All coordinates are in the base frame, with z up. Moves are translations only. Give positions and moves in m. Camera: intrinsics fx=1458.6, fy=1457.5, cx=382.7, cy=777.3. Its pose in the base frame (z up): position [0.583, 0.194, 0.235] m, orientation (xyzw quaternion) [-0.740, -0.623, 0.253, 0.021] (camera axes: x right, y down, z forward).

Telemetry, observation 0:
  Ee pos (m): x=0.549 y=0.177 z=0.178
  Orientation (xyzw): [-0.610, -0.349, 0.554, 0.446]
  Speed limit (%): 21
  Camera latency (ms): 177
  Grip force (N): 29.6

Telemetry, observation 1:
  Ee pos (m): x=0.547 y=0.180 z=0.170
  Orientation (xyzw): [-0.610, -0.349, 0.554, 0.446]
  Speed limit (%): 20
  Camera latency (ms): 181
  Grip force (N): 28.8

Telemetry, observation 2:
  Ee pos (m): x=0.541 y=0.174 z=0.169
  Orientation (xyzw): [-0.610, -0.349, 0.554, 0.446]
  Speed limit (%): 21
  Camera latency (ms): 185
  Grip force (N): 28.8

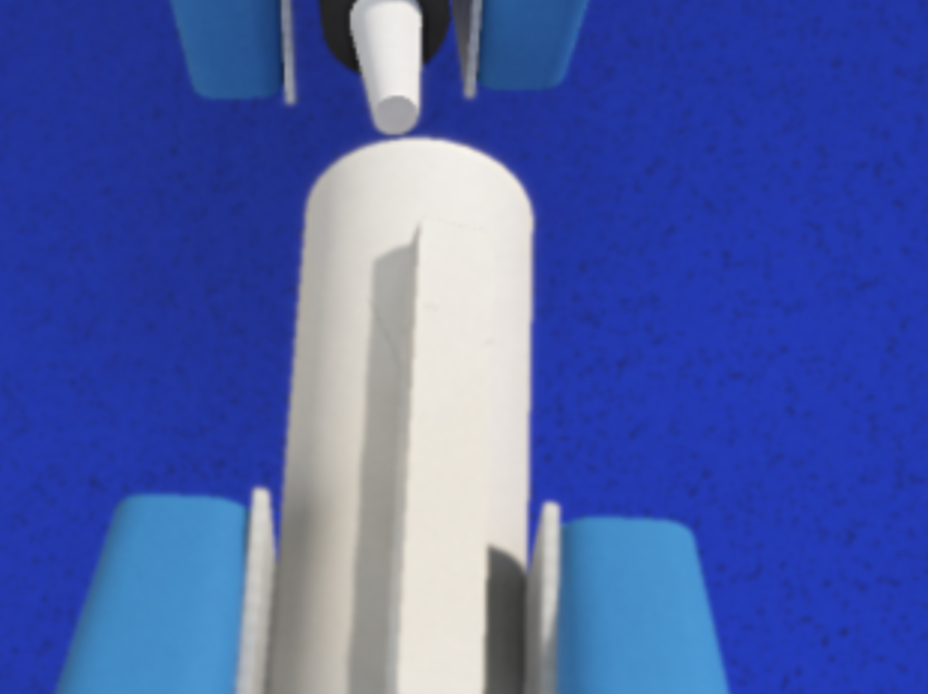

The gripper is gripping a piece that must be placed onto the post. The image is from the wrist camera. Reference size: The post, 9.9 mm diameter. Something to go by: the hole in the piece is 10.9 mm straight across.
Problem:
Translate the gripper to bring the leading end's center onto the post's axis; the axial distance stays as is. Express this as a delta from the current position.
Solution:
x=0.000 y=-0.001 z=-0.002
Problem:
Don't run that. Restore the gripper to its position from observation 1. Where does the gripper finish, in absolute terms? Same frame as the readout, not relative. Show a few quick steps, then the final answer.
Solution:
Now at x=0.541 y=0.174 z=0.169
Move by x=0.006 y=0.006 z=0.001
x: 0.541 + 0.006 = 0.547
y: 0.174 + 0.006 = 0.180
z: 0.169 + 0.001 = 0.170
So: x=0.547 y=0.180 z=0.170
